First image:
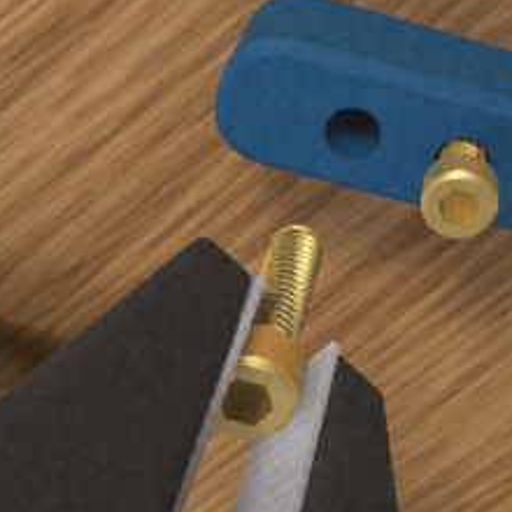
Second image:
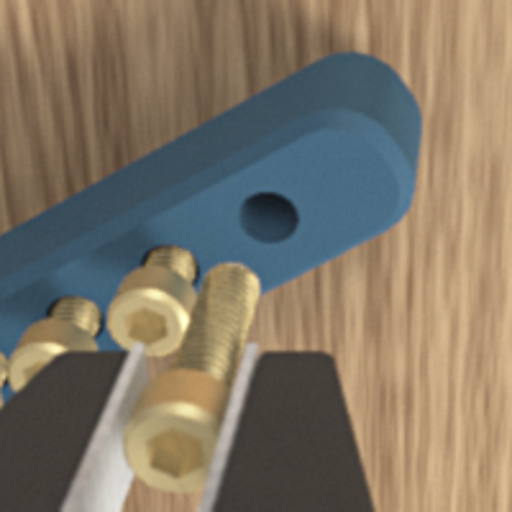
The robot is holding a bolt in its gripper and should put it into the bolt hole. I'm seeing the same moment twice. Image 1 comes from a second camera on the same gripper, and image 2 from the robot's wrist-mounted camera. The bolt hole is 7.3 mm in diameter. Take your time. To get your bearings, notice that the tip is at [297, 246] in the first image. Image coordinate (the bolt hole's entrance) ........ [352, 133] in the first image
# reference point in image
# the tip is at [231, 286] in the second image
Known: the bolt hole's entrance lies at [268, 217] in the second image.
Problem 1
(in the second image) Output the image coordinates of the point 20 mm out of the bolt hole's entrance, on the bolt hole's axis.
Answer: [233, 329]

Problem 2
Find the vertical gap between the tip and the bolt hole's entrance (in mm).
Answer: 19

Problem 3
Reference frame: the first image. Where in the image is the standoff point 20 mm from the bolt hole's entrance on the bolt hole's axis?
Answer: [329, 224]

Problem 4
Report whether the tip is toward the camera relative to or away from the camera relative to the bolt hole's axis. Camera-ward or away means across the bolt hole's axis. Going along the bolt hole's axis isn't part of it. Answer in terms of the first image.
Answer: Away

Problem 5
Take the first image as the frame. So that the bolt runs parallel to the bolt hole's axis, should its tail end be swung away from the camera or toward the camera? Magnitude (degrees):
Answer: 1 deg toward

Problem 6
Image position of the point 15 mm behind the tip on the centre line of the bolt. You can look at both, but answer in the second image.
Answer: [197, 386]

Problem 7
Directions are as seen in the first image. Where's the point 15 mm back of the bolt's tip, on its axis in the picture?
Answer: [266, 340]

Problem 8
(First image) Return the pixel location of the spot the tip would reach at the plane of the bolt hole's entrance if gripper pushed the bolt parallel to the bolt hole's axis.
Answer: [324, 156]

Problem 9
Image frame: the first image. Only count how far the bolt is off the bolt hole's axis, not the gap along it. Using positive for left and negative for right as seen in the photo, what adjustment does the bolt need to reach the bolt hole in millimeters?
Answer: -3 mm

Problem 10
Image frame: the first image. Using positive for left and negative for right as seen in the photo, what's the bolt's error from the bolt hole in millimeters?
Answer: +3 mm

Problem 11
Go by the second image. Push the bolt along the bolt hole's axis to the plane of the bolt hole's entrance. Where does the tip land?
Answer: [266, 182]
